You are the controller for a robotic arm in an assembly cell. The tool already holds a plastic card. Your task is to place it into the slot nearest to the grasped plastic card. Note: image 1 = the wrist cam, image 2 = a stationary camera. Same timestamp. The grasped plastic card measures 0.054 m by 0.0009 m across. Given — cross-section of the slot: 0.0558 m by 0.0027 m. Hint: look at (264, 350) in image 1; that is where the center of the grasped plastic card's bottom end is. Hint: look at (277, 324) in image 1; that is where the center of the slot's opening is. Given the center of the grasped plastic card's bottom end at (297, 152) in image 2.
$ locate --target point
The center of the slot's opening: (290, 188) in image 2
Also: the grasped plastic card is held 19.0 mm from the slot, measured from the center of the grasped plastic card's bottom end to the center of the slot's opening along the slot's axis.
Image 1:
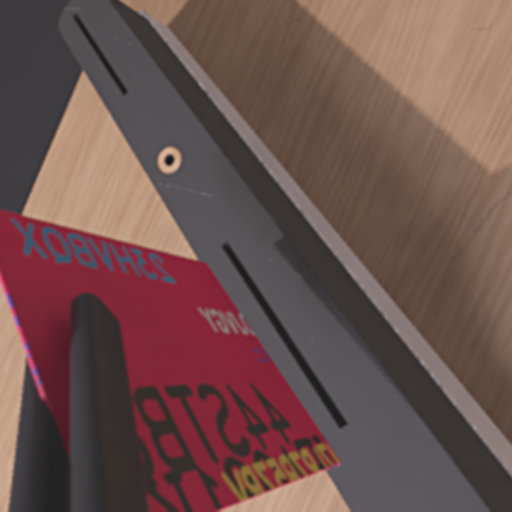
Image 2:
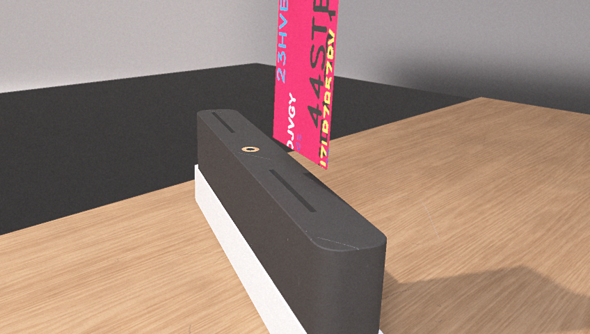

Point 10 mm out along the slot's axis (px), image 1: (262, 324)
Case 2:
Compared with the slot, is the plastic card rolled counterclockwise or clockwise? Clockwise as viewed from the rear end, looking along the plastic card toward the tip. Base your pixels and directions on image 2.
Counterclockwise
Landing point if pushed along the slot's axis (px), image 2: (296, 194)
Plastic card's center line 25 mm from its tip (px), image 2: (300, 92)
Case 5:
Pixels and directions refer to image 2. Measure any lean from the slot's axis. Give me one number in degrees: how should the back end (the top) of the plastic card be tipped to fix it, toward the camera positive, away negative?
+2°
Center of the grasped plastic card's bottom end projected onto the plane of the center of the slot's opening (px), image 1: (292, 348)
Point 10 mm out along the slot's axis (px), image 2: (291, 167)
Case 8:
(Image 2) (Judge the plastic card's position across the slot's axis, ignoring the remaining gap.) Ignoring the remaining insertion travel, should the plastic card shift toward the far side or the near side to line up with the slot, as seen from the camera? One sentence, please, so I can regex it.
It should shift toward the far side.
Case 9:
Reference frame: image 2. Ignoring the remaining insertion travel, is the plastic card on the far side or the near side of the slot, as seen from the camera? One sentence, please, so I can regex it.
It is on the near side.
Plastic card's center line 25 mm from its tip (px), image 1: (217, 348)
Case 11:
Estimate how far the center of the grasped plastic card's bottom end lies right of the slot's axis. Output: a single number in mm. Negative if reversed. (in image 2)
3
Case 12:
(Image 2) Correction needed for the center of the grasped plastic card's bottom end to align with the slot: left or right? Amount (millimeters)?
3 mm left
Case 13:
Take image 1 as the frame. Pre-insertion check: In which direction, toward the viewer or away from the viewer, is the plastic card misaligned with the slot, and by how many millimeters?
Toward the viewer, 3 mm
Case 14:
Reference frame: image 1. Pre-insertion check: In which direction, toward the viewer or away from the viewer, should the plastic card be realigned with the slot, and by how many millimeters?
Away from the viewer, 3 mm
